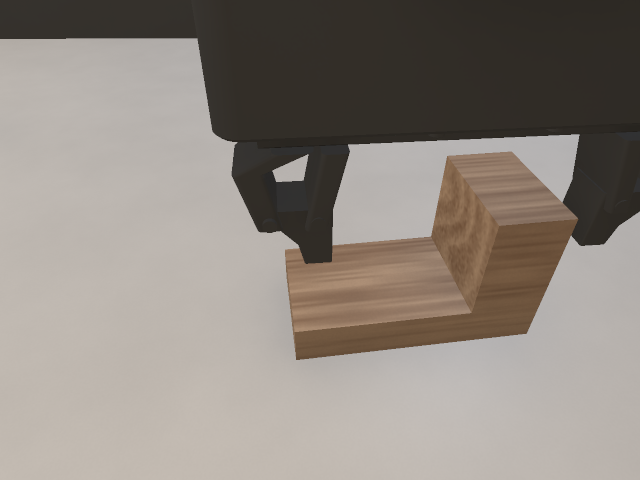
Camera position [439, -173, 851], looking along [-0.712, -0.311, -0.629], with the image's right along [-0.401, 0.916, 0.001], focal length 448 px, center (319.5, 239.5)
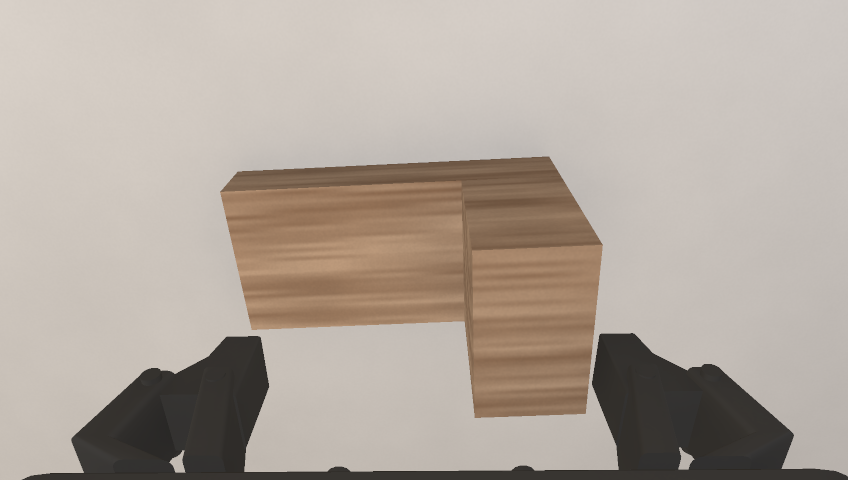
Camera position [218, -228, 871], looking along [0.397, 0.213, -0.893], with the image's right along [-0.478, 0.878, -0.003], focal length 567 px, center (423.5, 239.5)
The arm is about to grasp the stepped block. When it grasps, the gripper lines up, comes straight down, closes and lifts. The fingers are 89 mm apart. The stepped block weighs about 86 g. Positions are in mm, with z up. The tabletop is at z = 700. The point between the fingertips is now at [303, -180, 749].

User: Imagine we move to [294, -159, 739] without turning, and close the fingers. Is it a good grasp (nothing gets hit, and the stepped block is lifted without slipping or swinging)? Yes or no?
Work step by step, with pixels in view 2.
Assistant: Open fingertips: [353, 345] and [664, 343]
Their height above the table: 39 mm
Way in: clear.
The fingers overlap it by 22 mm from their tips.
Width at the pads: 29 mm
Once gripped, the pads press on it head-on.
Weight: about 86 g
Center of mass: [443, 262], 28 mm horizontally from the middle of where it's gripped
The pads can hold that.
Answer: Yes

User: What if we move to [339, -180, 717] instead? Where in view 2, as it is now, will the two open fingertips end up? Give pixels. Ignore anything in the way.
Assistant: [249, 377] and [507, 375]

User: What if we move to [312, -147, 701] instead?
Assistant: [375, 330] and [620, 328]

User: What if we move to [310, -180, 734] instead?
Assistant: [268, 347] and [568, 345]
